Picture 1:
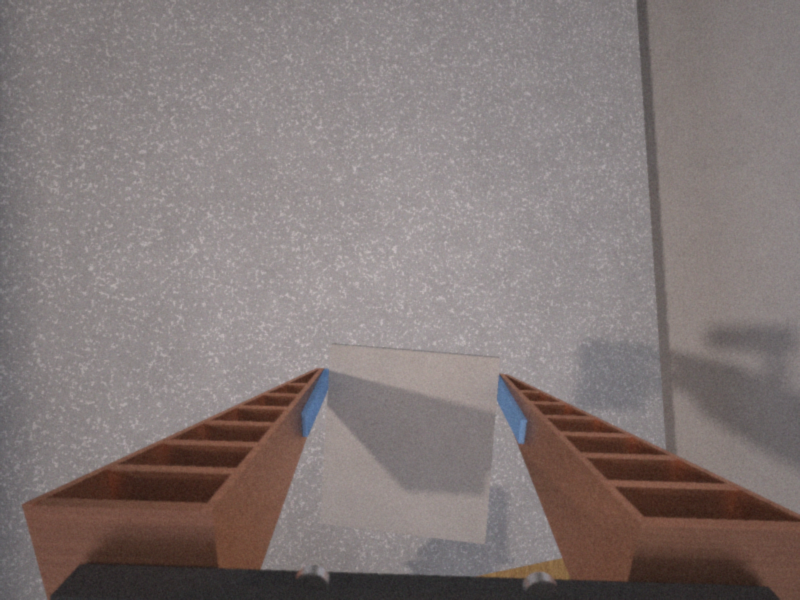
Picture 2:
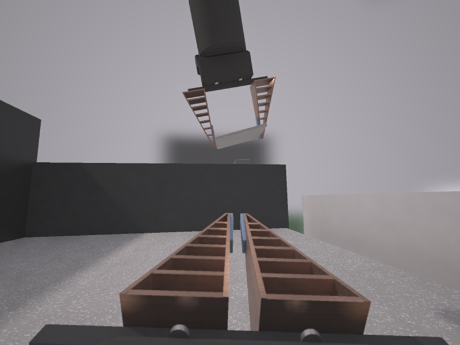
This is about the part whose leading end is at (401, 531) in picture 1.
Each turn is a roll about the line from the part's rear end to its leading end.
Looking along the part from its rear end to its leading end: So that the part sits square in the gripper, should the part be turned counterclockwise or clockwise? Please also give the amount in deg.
5° counterclockwise

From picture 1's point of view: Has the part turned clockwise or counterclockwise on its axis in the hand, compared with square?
clockwise

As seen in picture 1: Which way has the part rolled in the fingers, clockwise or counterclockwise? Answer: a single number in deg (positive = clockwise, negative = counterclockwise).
5

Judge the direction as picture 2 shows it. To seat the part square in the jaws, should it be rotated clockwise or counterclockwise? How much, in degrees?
5° clockwise
